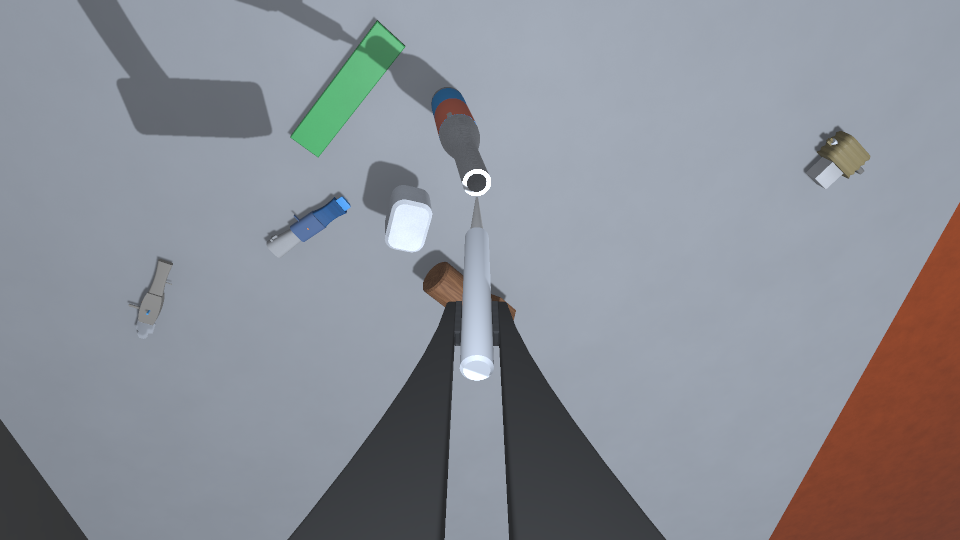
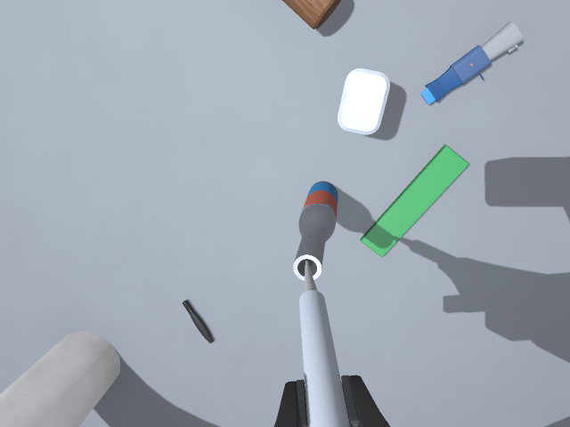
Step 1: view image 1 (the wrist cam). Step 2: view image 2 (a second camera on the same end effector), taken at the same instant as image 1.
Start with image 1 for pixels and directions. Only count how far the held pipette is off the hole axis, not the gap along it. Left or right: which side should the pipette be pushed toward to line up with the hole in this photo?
right

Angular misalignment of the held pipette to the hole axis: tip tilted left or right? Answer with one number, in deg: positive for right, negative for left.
8

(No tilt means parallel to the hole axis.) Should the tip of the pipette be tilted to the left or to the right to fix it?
The tip should be tilted to the left.

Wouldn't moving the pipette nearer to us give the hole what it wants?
Yes

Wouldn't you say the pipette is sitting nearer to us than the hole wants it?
No
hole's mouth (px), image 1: x=476, y=182
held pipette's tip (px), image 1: x=476, y=198
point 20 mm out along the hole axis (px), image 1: x=483, y=201
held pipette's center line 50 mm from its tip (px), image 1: x=476, y=255
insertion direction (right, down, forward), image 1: [-0.14, -0.53, 0.83]
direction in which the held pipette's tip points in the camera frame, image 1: [0.00, -0.54, 0.84]
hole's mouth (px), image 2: x=307, y=268
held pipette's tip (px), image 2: x=306, y=261
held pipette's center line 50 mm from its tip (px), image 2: x=314, y=320
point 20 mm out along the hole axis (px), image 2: x=302, y=288
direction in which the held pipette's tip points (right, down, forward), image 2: [0.00, -0.27, 0.96]
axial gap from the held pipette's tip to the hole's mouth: 4.9 mm
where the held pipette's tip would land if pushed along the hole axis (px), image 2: x=307, y=257
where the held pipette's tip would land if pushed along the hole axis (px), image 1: x=475, y=193
